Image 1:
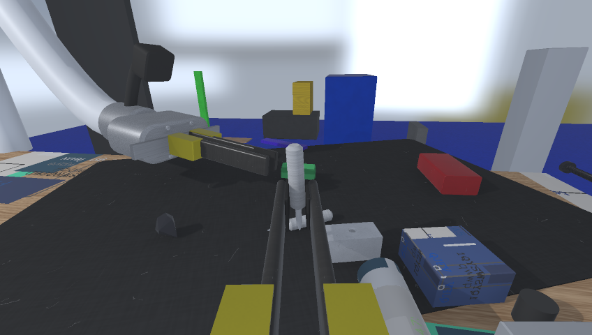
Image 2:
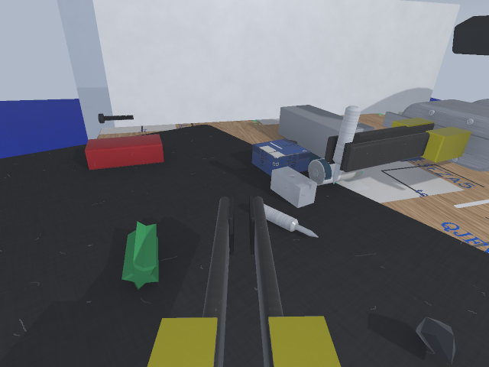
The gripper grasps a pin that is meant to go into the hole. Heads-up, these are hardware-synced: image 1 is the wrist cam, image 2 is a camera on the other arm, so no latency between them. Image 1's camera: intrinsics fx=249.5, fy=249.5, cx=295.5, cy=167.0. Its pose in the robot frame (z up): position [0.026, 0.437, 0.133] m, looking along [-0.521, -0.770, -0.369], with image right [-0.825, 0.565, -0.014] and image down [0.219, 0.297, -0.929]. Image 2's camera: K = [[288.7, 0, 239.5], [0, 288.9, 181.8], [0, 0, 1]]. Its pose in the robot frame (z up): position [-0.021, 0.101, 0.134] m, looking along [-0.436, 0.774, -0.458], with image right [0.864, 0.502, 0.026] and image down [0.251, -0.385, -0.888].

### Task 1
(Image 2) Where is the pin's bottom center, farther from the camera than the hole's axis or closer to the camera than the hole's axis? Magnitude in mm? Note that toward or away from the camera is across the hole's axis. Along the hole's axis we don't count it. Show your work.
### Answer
Image 2: bottom at [333, 183], hole at [292, 176]
Image 1: bottom at [299, 230], hole at [352, 229]
Let g be the gap along the axis, d the offset away from image 2's camera, and s the offset to the right in image 2
s ≈ 35.0 mm
In image 2 it looks -2.4 mm out along the axis: 0.9 g + 0.43 d - 0.03 s = -2.4
In image 1 it looks -35.3 mm across the axis (right is positive): 0.89 d - 0.46 s = -35.3
Solving: g = 8.8 mm, d = -21.6 mm
Answer: 21.6 mm closer
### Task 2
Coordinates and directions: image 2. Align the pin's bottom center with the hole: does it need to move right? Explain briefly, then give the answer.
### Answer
Bottom at [333, 183], hole at [292, 176]
Gap along the axis ≈ 8.8 mm
Pushed straight in, it lands at [331, 193]
Its miss has a component of 41.6 px right
Scale that way ≈ 1.19 px/mm
Offset = 41.6 / 1.19 = 35.0 mm
Answer: No
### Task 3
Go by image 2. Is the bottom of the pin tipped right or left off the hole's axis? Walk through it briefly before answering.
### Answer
Bottom at [333, 183]
50 mm back along its center line: [349, 123]
If it were straight, that would be at [345, 122]
The difference has a component of 4.0 px right
At about 1.46 px/mm, that's 4.0 / 1.46 = 2.7 mm
Its back end leans asin(2.7 / 50) = 3° that way, so its bottom points left
Answer: Left
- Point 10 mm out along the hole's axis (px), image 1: [353, 218]
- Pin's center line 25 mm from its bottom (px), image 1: [297, 198]
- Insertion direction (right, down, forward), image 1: [0.01, 0.93, 0.37]
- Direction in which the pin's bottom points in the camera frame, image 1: [0.06, 0.92, 0.40]
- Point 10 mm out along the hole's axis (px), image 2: [293, 166]
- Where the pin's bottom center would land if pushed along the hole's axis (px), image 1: [299, 240]
